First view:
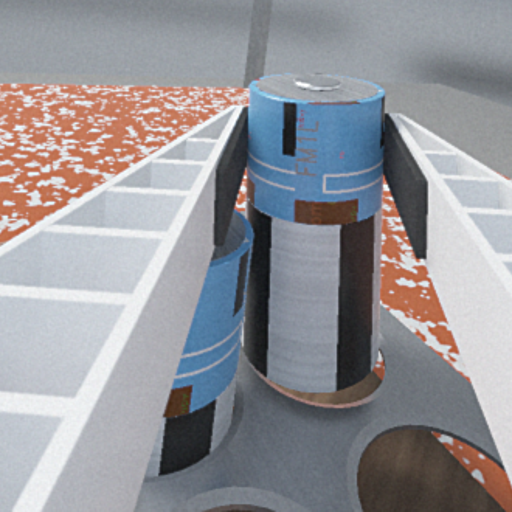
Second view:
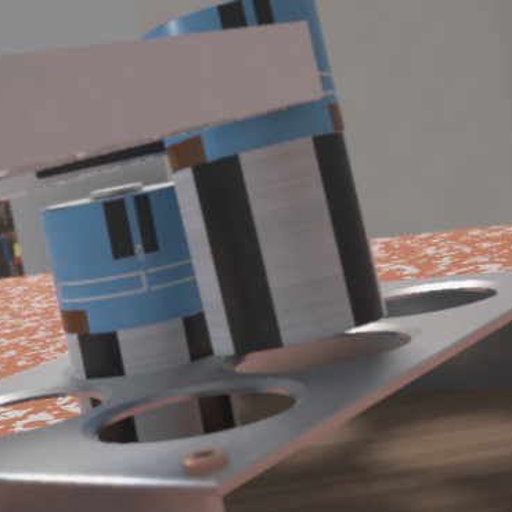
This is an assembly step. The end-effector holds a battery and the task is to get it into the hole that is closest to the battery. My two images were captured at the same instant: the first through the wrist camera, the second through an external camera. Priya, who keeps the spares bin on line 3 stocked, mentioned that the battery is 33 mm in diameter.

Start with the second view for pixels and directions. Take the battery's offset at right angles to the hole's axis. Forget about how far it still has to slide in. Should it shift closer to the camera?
Yes
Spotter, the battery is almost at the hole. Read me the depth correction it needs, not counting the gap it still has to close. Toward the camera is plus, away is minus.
+1 mm
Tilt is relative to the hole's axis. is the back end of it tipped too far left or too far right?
left
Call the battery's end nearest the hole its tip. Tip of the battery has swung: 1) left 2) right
2
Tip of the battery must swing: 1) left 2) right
1
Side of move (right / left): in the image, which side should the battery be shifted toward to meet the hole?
Right
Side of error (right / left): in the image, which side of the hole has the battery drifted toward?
Left
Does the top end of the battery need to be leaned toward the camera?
Yes
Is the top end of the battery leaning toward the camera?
No
